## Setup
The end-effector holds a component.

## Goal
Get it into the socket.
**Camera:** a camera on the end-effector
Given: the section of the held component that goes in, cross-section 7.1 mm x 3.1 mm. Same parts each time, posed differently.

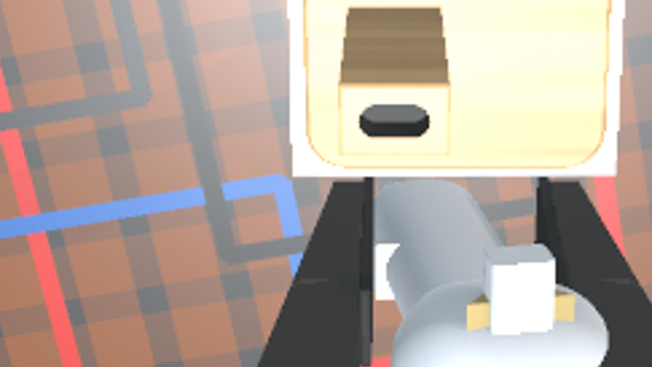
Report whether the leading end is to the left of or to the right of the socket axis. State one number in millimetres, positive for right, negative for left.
1.3
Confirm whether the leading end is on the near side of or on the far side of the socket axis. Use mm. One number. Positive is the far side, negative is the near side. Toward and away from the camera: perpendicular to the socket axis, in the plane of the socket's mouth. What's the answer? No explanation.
-3.7
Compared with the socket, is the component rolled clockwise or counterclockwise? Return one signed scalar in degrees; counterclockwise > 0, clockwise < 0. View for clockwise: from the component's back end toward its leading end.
0
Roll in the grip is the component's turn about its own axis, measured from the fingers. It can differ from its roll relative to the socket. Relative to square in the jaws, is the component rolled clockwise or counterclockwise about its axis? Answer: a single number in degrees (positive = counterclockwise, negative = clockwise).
0
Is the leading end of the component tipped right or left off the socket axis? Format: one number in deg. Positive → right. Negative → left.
-11
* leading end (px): (408, 193)
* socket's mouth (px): (394, 121)

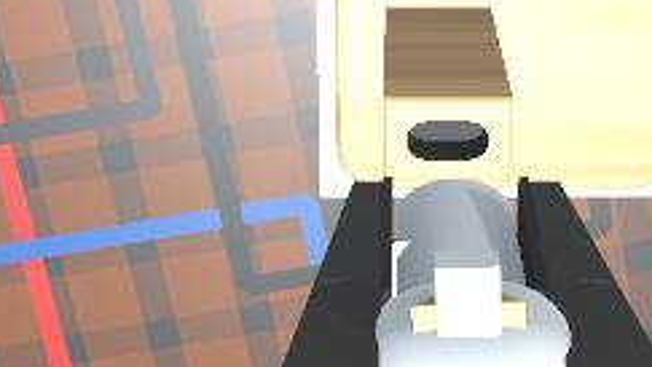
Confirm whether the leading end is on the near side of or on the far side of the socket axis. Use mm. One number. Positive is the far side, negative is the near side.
2.2
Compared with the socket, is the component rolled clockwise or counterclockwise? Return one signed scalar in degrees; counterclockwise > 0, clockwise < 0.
3
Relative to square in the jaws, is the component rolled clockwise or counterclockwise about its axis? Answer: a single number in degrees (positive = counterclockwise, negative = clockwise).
3
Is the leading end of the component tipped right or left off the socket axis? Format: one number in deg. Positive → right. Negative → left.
0
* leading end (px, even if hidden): (451, 192)
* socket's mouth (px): (447, 140)
